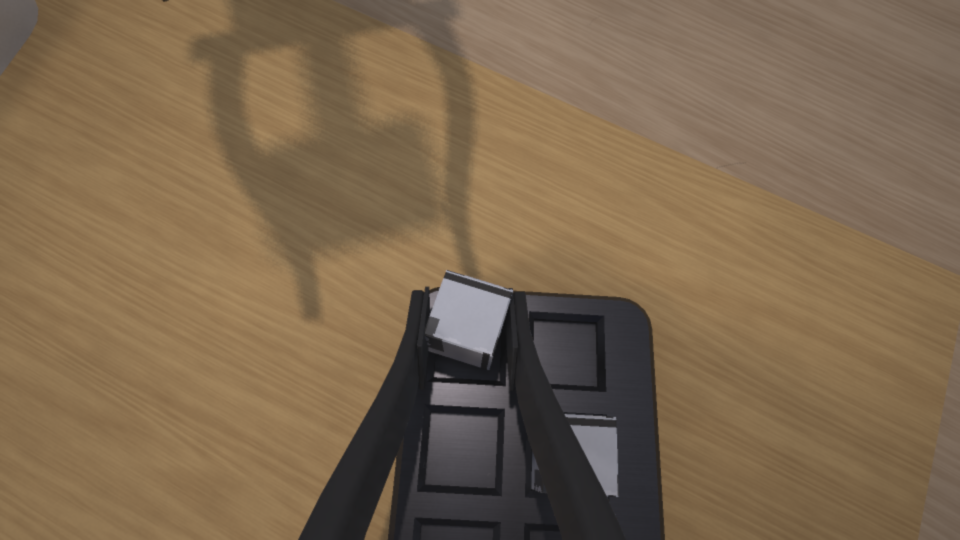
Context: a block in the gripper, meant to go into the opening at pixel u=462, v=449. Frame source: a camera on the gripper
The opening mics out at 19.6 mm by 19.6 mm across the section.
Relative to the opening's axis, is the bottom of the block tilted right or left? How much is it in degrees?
0°
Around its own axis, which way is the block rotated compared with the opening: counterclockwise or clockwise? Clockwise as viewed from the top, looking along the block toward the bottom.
clockwise
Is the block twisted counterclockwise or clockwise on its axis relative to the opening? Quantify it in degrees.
14° clockwise
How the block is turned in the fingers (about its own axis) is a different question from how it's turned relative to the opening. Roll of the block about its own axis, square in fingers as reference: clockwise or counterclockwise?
clockwise
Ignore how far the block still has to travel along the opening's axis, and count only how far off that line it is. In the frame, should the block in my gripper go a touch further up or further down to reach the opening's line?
down
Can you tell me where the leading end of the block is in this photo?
(468, 331)
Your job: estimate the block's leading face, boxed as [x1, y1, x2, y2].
[428, 293, 507, 370]
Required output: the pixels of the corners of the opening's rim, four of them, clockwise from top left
(430, 410), (498, 414), (495, 488), (423, 485)
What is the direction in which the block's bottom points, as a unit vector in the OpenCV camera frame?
[-0.04, 0.34, 0.94]
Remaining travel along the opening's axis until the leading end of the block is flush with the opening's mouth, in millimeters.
Hard to tell from nearly end-on: roughly 0 to 11 mm. A side view would settle it.
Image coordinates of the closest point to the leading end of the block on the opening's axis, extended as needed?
(462, 449)
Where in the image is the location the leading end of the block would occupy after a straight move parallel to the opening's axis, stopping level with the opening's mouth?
(468, 331)
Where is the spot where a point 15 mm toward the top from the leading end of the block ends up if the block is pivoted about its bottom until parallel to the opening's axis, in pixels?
(468, 318)
